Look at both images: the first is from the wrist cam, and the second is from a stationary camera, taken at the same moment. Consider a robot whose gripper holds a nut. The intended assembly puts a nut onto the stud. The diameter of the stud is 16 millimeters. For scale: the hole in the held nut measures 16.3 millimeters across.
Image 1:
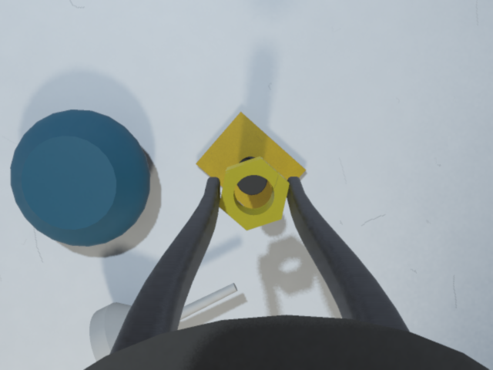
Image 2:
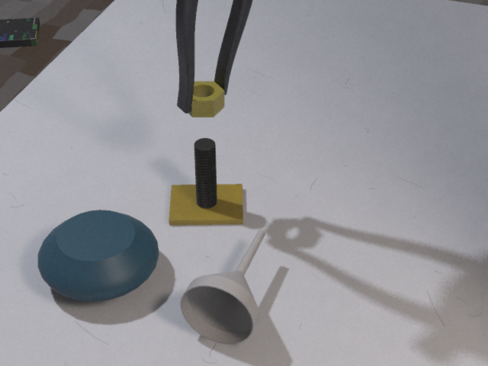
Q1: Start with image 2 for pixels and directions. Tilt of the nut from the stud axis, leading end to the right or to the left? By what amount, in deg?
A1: 0°
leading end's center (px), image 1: (253, 189)
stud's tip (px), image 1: (251, 180)
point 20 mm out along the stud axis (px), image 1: (252, 186)
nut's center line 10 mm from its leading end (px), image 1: (253, 193)
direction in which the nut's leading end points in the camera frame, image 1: [0.00, -0.14, 0.99]
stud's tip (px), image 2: (204, 143)
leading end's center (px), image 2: (203, 107)
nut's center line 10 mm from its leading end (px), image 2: (203, 95)
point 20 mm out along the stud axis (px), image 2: (203, 120)
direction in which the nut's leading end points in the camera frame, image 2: [0.01, 0.79, 0.62]
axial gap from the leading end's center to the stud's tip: 31 mm
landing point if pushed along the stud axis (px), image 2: (204, 143)
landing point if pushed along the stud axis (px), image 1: (251, 180)
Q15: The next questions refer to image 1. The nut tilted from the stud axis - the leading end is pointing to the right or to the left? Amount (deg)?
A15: 0°
